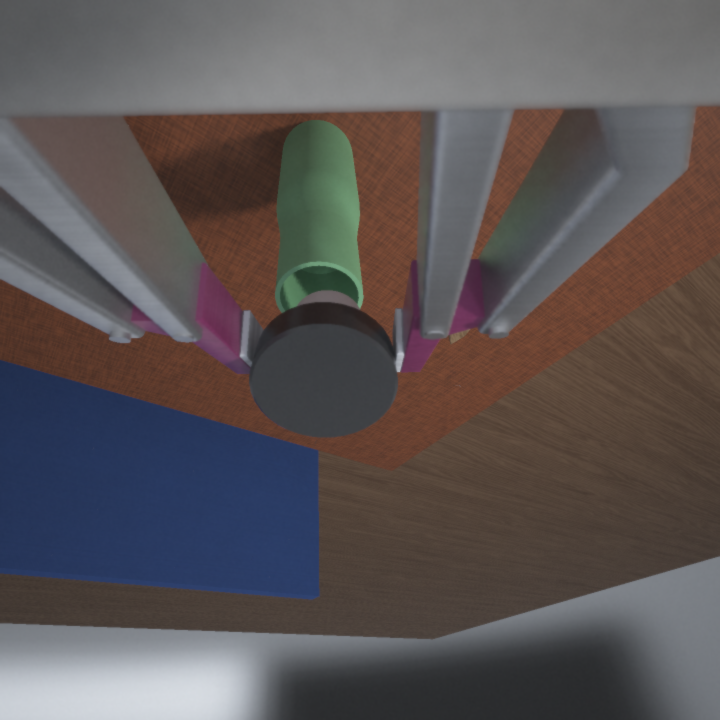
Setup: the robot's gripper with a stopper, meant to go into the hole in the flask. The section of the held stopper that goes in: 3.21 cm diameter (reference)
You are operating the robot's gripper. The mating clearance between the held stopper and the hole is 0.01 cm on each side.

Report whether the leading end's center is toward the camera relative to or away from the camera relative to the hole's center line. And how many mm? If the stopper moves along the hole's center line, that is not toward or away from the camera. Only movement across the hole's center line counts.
toward, 5 mm
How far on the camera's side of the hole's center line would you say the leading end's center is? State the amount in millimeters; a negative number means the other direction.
5
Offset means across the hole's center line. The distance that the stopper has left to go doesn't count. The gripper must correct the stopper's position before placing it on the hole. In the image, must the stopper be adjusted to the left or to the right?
To the left
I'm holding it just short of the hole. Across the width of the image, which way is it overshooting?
To the right.
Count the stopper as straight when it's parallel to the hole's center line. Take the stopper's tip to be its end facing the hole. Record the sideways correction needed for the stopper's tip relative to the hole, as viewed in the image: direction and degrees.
Left, 2.8°
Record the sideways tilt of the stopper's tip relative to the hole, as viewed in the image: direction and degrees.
Right, 2.8°
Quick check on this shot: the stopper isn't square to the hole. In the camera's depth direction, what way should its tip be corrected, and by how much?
Toward the camera, 11.5°
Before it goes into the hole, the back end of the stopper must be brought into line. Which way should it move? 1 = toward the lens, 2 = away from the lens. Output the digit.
2
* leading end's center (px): (328, 321)
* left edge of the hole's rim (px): (280, 298)
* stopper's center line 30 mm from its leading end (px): (325, 371)
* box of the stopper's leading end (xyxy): [293, 290, 362, 349]
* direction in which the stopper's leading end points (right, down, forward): [-0.04, -0.60, 0.80]
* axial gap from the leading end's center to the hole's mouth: 20 mm
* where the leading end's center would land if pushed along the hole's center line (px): (327, 287)
